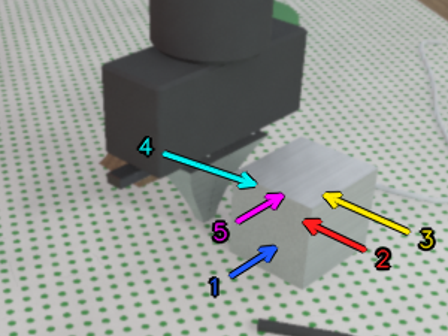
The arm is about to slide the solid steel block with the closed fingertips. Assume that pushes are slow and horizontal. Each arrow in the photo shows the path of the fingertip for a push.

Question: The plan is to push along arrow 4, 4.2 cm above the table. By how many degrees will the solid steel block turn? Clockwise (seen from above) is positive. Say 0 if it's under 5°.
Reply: -10
